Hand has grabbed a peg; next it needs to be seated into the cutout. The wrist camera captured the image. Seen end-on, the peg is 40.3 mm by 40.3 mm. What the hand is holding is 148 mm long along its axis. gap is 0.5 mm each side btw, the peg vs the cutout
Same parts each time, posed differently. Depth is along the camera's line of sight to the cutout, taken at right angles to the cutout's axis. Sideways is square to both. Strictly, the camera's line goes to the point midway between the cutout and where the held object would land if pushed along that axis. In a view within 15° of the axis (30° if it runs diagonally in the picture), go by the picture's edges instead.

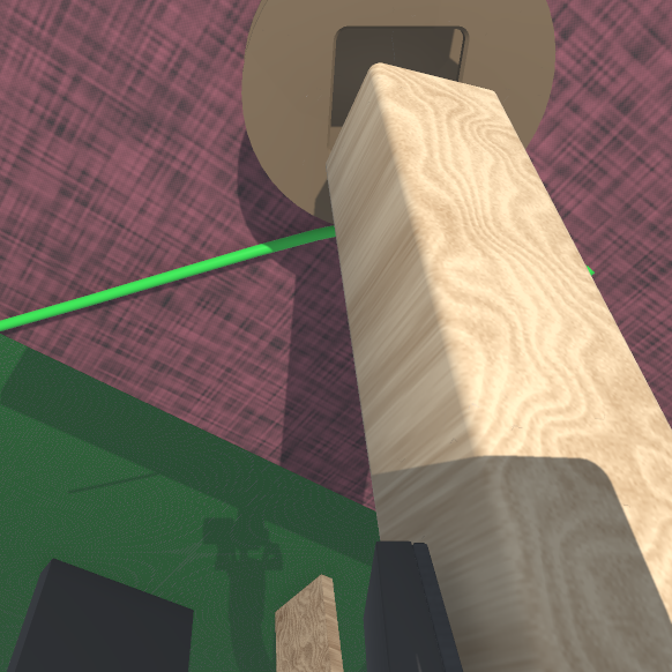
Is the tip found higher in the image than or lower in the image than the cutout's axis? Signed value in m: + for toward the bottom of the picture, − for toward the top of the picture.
0.007
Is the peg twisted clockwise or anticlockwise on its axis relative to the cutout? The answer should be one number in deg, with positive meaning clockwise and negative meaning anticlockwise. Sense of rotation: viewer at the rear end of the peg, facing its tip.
15
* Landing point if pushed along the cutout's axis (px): (393, 116)

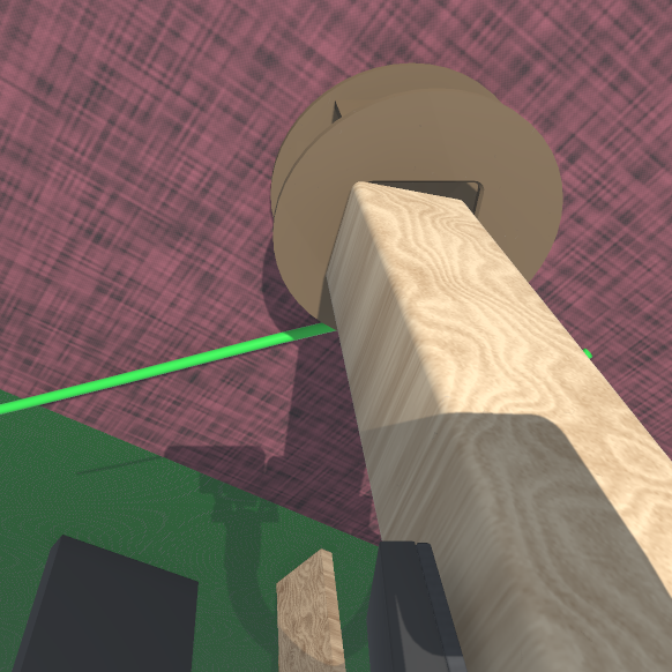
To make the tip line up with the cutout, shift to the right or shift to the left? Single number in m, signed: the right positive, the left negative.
0.008
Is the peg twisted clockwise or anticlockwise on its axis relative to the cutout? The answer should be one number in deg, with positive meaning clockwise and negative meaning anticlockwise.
11
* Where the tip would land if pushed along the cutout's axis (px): (391, 237)

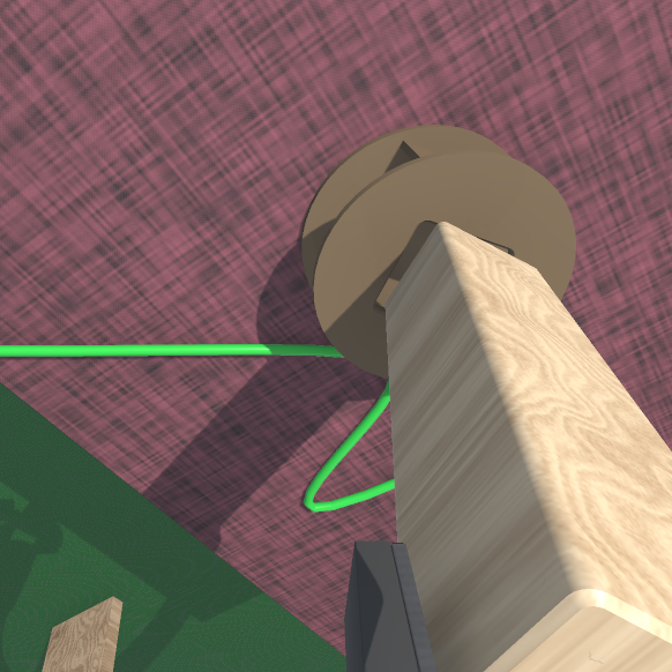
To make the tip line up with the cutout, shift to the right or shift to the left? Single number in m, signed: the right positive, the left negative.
-0.003
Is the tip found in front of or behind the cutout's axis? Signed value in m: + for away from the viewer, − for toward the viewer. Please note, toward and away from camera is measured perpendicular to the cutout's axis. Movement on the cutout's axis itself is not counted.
-0.002
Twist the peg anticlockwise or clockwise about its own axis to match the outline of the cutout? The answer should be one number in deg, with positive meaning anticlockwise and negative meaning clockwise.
4
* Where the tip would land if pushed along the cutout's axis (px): (446, 273)

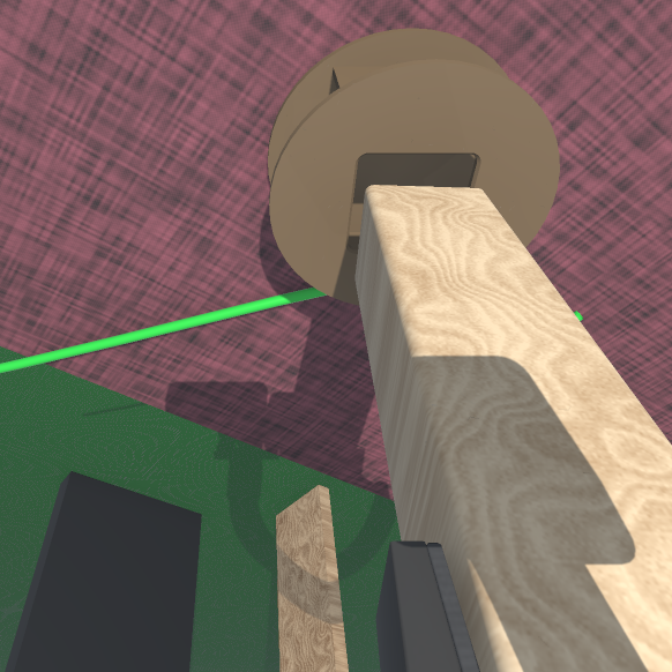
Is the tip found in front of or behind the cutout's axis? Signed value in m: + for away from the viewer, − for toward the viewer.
0.007
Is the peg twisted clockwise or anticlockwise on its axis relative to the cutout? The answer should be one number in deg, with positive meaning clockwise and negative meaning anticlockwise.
0
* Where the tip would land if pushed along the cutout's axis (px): (410, 222)

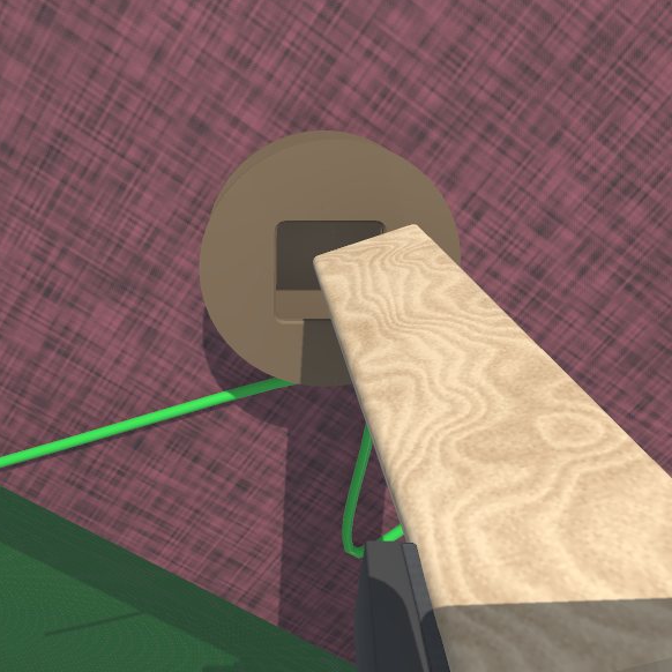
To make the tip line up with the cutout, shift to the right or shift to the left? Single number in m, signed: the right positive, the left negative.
-0.015
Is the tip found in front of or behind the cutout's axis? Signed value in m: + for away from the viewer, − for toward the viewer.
0.008
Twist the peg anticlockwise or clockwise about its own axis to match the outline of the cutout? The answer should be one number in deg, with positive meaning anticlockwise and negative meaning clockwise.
-19
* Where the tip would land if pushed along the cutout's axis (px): (370, 275)

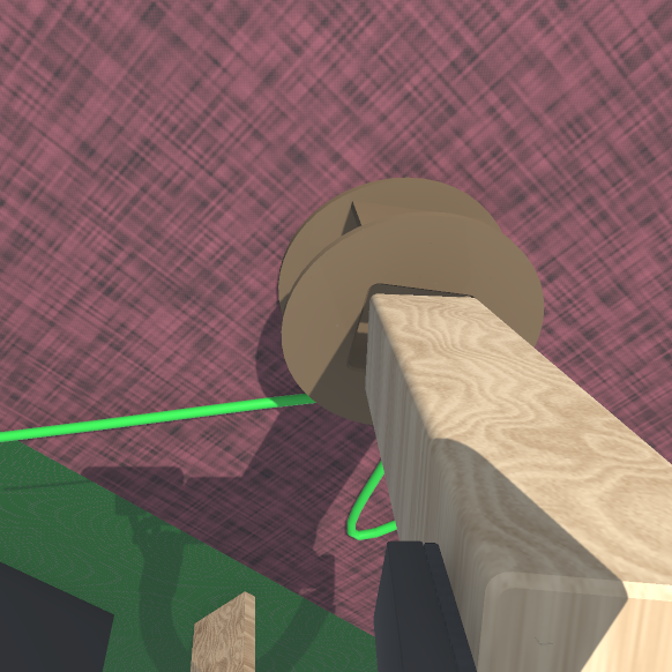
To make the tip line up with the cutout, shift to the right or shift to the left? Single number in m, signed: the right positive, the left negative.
-0.002
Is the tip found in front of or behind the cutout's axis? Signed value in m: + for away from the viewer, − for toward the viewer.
0.000
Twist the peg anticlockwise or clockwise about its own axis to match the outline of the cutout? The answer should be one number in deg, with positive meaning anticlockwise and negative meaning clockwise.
-9
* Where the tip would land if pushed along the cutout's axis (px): (414, 331)

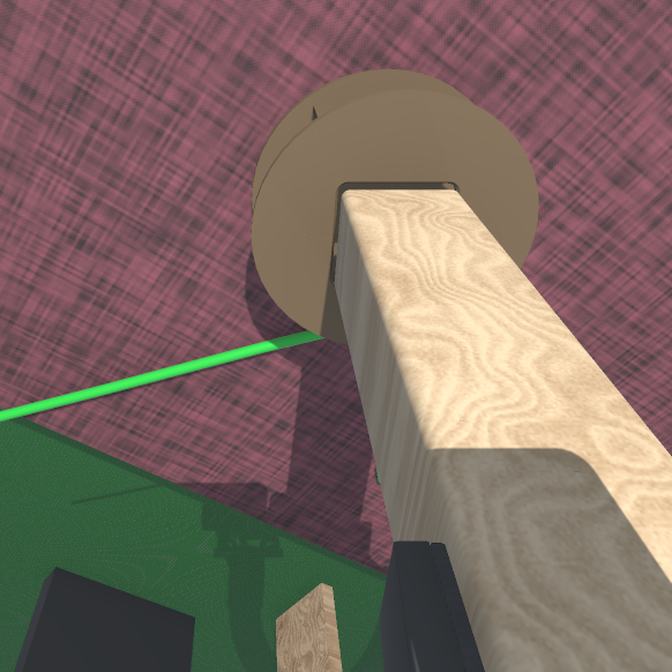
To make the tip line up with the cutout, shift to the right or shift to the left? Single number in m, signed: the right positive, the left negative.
0.000
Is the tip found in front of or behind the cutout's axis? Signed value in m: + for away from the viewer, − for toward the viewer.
0.000
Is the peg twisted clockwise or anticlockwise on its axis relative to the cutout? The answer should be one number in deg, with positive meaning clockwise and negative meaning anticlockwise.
0
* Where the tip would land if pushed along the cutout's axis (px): (391, 237)

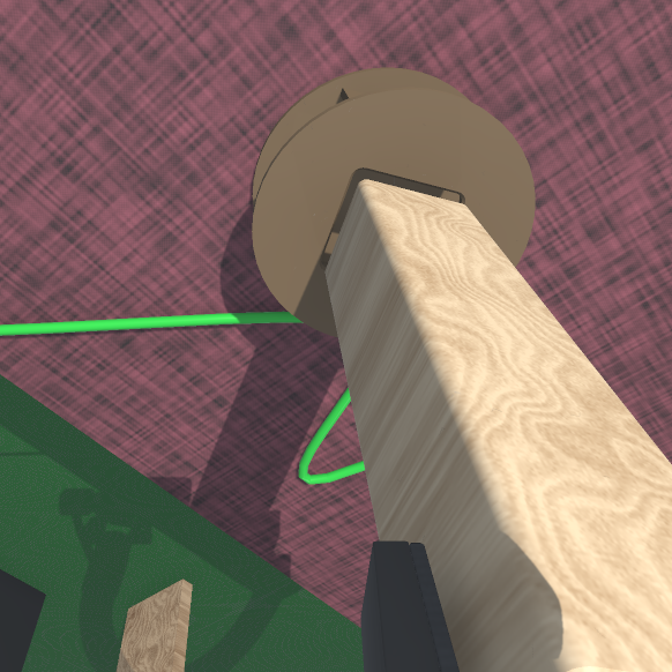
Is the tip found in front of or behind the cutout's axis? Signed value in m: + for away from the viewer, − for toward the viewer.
0.000
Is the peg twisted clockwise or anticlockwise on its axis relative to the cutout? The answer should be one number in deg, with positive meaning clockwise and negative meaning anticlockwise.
0
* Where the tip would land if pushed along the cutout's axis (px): (390, 233)
